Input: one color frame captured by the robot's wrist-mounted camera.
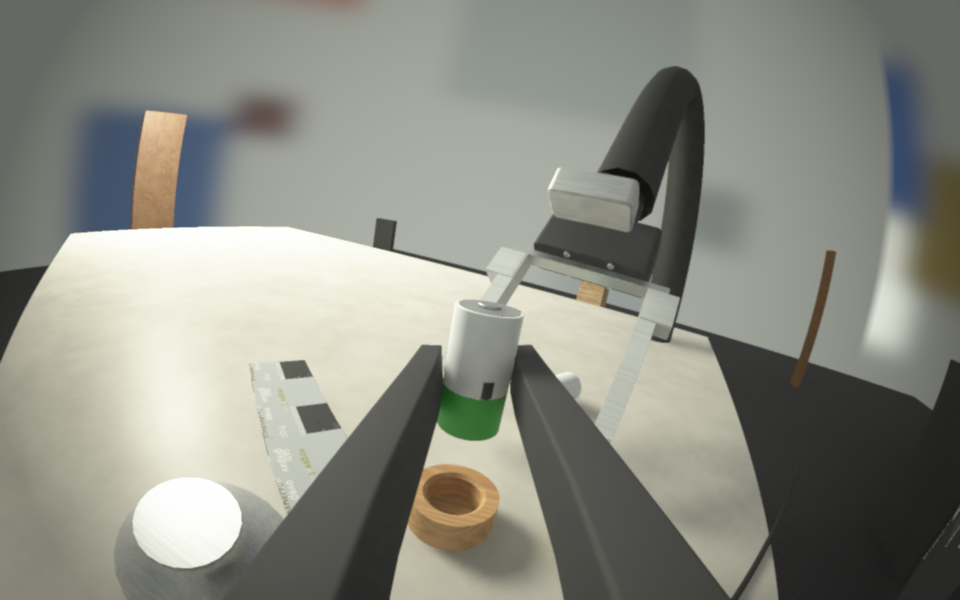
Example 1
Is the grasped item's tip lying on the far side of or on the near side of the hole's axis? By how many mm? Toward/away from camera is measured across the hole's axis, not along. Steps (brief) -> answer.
Tip at [467, 424], hole at [454, 492]
Gap along the axis ≈ 42.1 mm
Pushed straight in, it lands at [454, 495]
Its miss has a component of 2.3 px to the near side
Scale that way ≈ 1.41 px/mm
Offset = 2.3 / 1.41 = 1.6 mm
Answer: near side, 1.6 mm

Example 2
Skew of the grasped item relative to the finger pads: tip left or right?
left

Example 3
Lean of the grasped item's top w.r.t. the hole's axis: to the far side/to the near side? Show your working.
If it were straight, the grasped item would be seen about 57° from end-on
It's seen about 59° from end-on
Its top leans 59 - 57 = 2° to the far side, so its tip points to the near side
Answer: far side

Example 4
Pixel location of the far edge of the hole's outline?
[457, 475]

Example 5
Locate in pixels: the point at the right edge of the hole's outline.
[482, 497]

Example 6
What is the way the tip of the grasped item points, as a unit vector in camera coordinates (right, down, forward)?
[-0.17, 0.97, 0.18]
